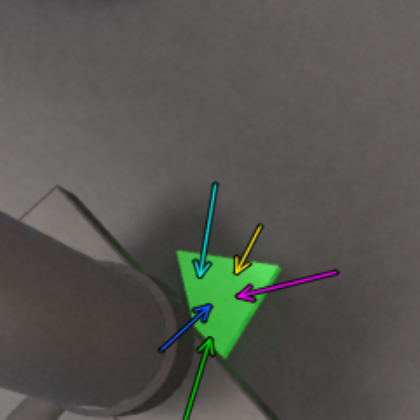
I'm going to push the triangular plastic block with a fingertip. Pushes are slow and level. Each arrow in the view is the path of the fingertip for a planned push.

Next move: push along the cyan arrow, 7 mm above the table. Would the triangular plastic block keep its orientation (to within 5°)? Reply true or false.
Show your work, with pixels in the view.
The push goes from (215, 184) to (199, 276).
In the view, it goes mostly down.
The center of mass is at (222, 299).
The push's line passes left of the center of mass.
Pushing down, left of the center of mass, turns it counterclockwise.
Answer: false
